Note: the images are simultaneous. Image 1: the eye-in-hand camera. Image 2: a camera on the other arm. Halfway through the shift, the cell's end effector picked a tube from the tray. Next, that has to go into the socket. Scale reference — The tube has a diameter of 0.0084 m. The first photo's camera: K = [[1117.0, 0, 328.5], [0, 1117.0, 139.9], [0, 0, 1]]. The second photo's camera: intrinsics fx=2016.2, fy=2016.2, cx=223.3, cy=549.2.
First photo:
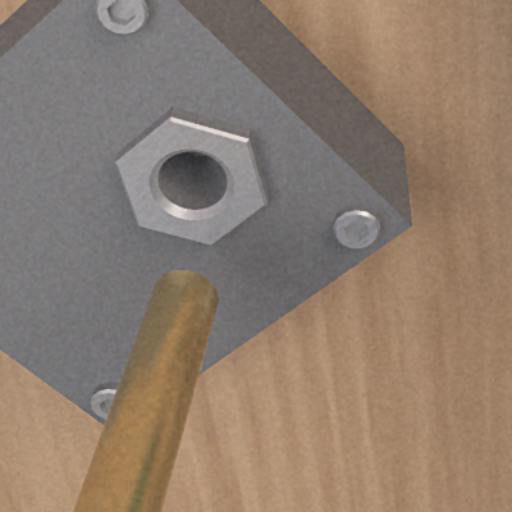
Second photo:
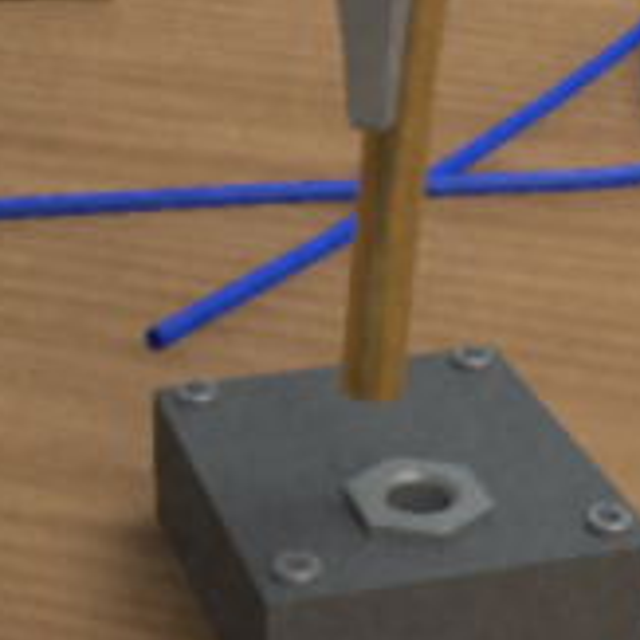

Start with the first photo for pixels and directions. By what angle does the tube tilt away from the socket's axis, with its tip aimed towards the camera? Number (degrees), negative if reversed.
0
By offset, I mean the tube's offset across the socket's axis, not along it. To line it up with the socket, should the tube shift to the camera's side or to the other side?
the camera's side
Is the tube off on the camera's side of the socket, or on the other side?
the other side
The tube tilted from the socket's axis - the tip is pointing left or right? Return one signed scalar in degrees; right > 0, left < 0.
5
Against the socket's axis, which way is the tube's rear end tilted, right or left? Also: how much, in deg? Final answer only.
5° left
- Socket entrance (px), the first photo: [191, 185]
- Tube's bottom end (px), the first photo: [185, 296]
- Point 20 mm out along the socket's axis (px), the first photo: [173, 279]
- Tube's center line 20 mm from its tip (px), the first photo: [150, 409]
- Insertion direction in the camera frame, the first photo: [0.00, -0.52, 0.85]
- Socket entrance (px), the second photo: [418, 492]
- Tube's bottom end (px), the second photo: [370, 389]
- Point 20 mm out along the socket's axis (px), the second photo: [426, 360]
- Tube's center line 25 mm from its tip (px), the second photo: [388, 210]
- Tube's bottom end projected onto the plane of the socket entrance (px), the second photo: [366, 480]
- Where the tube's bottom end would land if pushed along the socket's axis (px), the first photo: [197, 231]
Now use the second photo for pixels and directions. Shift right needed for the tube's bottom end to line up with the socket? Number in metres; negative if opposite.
0.0071
